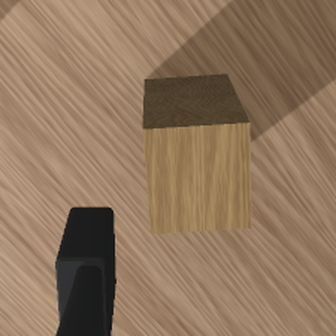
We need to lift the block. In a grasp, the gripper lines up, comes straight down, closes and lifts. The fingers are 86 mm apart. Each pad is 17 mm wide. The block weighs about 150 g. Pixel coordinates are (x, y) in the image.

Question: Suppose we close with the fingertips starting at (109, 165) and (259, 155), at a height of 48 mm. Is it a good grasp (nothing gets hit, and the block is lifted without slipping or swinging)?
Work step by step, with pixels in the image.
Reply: Way in: clear.
The fingers overlap it by 35 mm from their tips.
Width at the pads: 52 mm
Once gripped, the pads press on it head-on.
Weight: about 150 g
Center of mass: (192, 146), 5 mm horizontally from the middle of where it's gripped
The pads can hold that.
Answer: Yes
